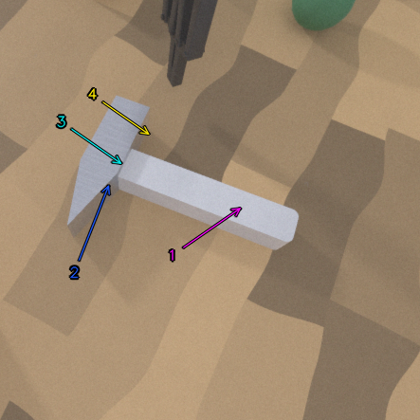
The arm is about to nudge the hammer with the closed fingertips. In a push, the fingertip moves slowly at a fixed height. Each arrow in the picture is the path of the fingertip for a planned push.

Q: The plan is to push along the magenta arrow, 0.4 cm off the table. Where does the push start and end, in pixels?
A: From (183, 247) to (239, 208)

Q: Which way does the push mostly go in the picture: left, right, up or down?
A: right

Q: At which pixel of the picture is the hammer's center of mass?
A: (116, 159)

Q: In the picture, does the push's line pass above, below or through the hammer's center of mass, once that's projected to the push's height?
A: Below it

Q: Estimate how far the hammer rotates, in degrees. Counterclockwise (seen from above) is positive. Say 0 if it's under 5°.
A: 15
